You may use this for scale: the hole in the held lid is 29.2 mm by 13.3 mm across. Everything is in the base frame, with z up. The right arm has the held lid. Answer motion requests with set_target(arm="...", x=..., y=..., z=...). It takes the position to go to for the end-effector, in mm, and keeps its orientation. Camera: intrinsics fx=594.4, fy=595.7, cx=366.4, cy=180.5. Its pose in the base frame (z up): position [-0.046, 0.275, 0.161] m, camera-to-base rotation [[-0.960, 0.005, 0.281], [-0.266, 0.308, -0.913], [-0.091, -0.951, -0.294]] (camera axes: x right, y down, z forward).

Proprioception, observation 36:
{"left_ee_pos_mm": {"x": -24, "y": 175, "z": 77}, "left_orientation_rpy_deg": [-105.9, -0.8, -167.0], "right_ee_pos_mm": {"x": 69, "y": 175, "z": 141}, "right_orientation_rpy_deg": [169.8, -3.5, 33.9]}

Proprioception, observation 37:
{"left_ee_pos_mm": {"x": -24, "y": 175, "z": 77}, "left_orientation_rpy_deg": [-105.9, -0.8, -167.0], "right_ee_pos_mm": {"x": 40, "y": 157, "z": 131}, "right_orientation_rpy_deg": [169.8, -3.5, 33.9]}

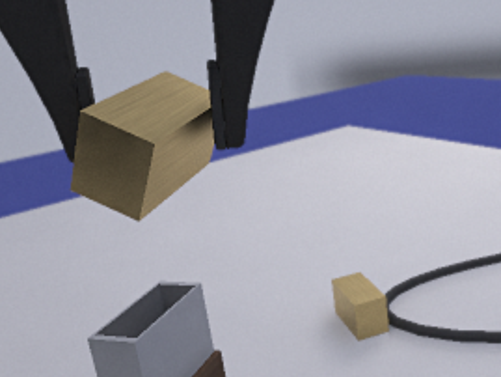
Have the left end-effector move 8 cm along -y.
set_target(arm="left", x=-24, y=95, z=77)
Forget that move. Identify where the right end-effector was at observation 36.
{"x": 69, "y": 175, "z": 141}
